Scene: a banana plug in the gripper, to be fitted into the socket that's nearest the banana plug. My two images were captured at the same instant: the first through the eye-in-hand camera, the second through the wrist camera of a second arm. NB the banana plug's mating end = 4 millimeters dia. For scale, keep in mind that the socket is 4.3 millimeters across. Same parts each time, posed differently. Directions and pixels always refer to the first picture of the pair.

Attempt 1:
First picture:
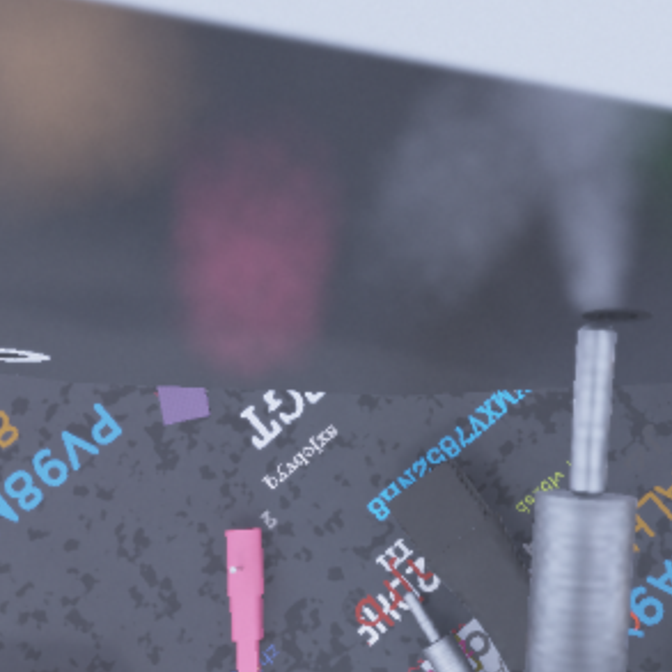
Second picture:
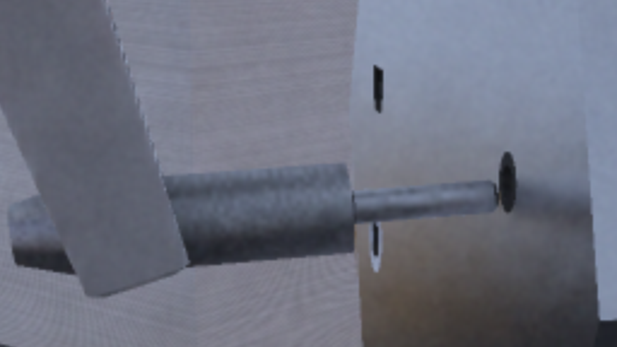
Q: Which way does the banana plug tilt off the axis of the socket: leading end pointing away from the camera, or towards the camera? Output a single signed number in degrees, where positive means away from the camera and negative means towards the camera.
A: -4

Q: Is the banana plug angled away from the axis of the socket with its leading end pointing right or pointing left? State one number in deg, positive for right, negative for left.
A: 4

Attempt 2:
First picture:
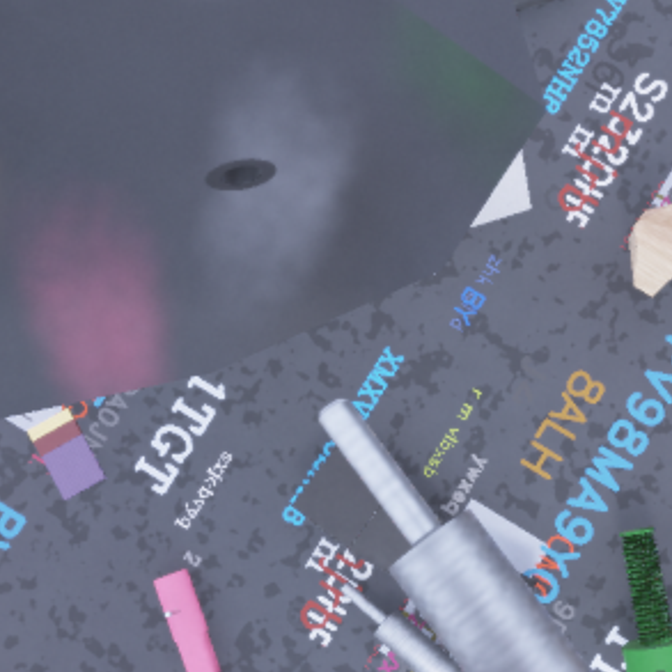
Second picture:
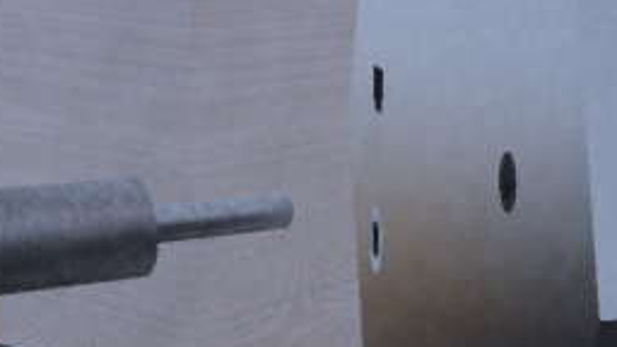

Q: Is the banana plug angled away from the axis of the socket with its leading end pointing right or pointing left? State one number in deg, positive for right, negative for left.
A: -19

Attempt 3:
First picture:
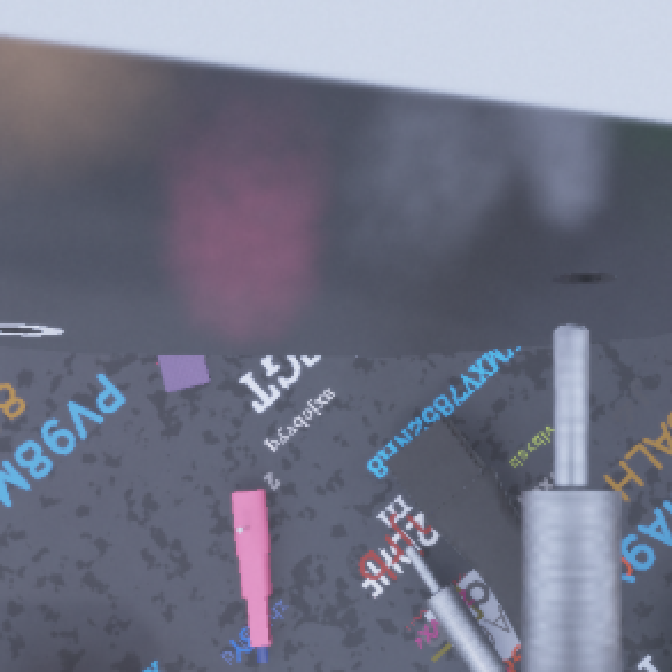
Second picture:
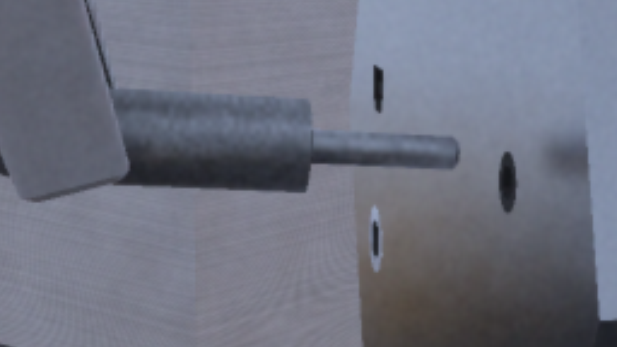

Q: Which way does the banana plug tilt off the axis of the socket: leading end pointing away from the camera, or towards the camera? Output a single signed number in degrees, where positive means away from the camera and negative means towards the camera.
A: 3

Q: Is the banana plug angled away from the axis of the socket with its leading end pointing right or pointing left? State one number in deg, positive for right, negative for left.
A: 2

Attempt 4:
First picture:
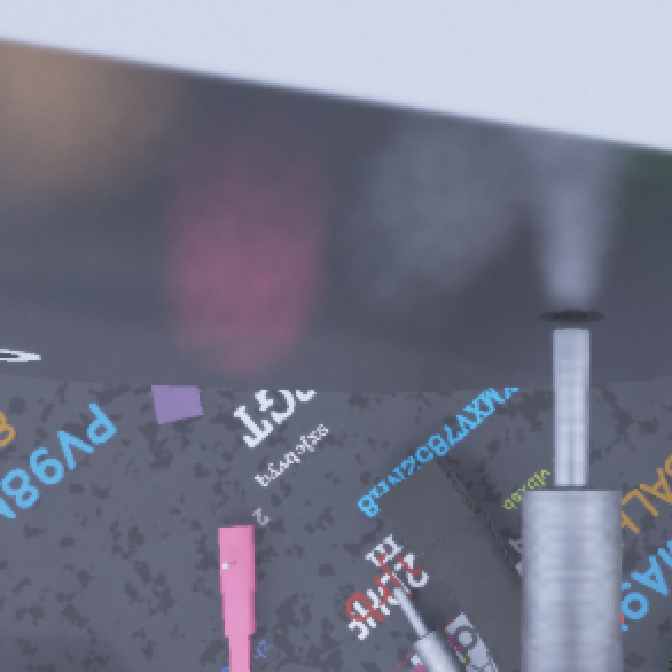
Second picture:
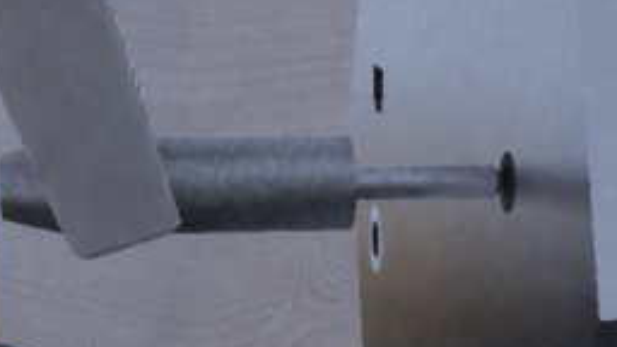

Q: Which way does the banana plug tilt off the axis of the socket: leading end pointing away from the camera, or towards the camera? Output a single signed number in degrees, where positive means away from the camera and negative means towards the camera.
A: 0

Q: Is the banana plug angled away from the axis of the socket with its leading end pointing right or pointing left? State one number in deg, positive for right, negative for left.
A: 0

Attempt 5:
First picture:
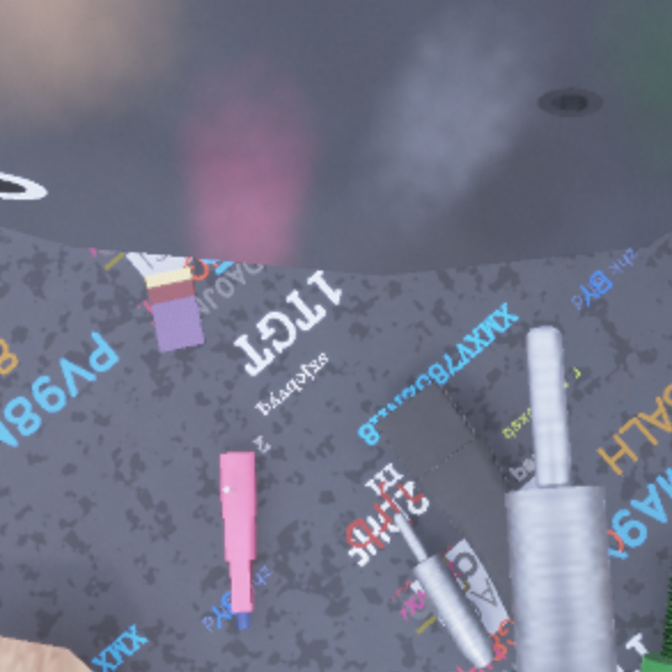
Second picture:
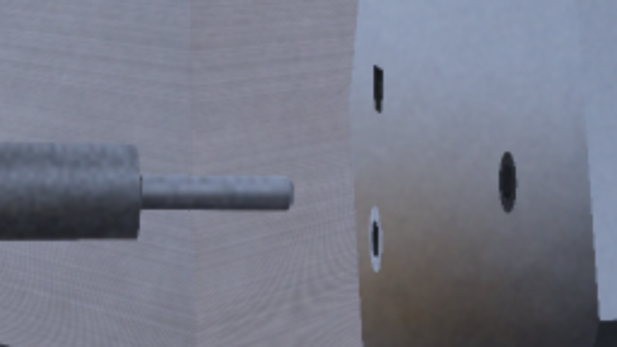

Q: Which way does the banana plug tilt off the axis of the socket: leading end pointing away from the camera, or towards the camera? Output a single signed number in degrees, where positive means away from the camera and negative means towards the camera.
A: 2

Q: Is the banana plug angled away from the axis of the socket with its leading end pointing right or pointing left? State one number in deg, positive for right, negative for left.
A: -4

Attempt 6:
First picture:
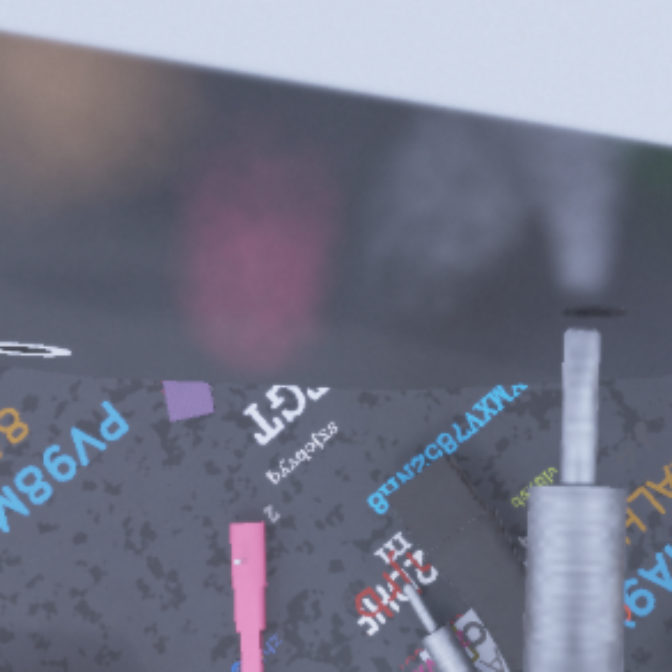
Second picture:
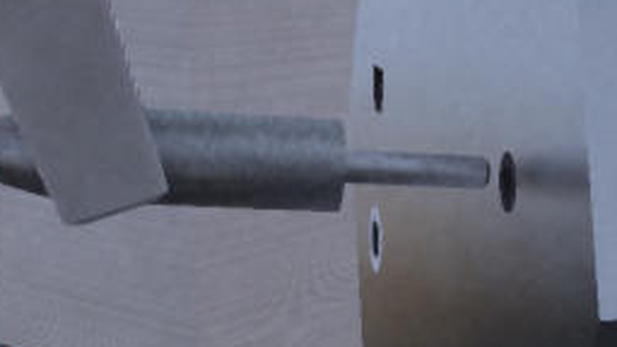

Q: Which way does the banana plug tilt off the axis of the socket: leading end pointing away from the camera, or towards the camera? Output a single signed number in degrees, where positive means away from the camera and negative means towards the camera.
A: 3

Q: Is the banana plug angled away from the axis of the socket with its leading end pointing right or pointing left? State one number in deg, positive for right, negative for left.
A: 2
